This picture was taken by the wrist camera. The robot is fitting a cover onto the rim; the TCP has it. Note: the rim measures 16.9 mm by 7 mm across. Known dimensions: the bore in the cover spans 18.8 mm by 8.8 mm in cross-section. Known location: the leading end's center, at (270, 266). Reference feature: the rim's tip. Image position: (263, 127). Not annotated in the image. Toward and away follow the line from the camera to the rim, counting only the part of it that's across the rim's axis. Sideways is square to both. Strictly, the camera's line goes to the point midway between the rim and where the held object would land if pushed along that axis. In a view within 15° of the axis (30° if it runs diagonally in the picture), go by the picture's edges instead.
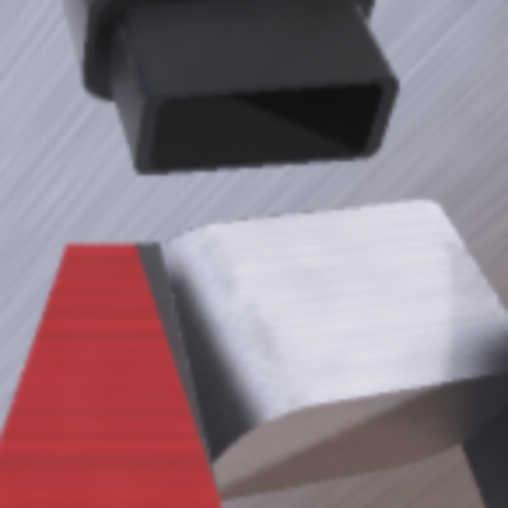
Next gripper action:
Tilt the cover's back end 7° left and 18° to the near side, pivoting on its leading end. Roll it 16° counterclockwise, as seen from its back end. Shift the cover 2.7 mm right and 1.6 mm to the near side. Then guide it straight on.
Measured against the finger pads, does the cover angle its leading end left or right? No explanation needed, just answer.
left
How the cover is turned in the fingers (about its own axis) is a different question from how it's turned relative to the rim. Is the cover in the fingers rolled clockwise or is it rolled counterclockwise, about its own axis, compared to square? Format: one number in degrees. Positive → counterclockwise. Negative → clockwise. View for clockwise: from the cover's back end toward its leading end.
-14
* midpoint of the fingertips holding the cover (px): (319, 343)
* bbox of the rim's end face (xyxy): [132, 75, 403, 177]
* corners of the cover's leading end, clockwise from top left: (168, 224), (460, 192), (354, 301), (85, 338)
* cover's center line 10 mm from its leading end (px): (343, 399)
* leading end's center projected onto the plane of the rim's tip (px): (231, 160)
